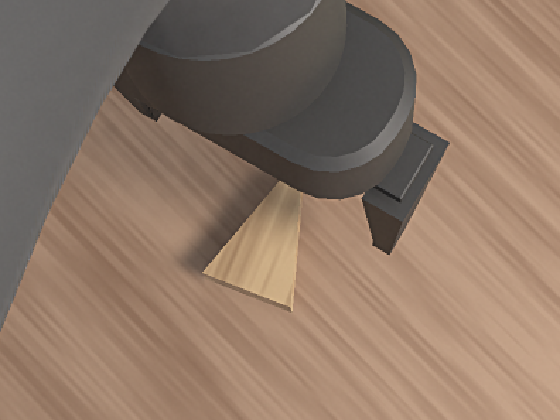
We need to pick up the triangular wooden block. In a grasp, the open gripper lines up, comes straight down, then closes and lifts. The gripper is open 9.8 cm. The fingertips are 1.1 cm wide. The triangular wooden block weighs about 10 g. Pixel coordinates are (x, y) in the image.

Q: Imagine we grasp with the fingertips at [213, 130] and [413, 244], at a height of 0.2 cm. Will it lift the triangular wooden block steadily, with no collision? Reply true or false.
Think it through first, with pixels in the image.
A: Way in: clear.
The fingers overlap it by 1.2 cm from their tips.
Width at the pads: 0.8 cm
Once gripped, the pads press on it about 15° from head-on.
Weight: about 10 g
Center of mass: [267, 246], 3.2 cm horizontally from the middle of where it's gripped
The pads can hold that.
Answer: true
